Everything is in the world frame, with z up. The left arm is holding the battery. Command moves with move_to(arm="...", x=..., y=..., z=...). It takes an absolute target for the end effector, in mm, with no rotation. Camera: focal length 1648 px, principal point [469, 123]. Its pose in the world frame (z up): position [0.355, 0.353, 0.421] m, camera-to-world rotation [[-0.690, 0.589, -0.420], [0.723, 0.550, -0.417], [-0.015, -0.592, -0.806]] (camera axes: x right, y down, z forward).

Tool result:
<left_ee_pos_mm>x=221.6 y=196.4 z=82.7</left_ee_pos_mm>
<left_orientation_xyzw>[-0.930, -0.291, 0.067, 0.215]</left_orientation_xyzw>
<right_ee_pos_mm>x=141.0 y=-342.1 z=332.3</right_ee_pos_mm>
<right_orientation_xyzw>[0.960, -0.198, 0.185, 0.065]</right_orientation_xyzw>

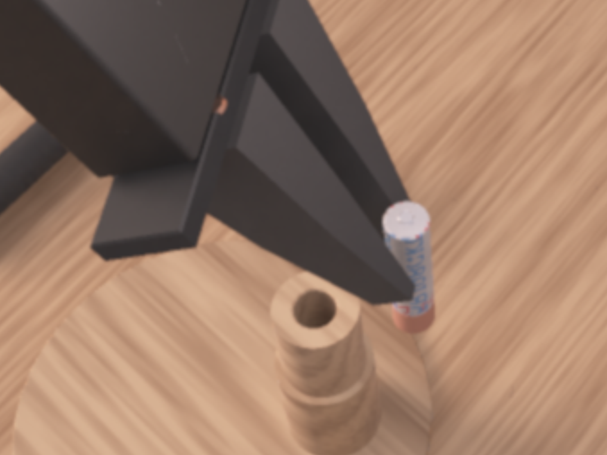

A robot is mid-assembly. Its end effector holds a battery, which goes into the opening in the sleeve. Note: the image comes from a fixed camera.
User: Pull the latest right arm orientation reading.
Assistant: [0.960, -0.198, 0.185, 0.065]
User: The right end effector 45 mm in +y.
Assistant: move_to(arm="right", x=141.0, y=-297.1, z=332.3)
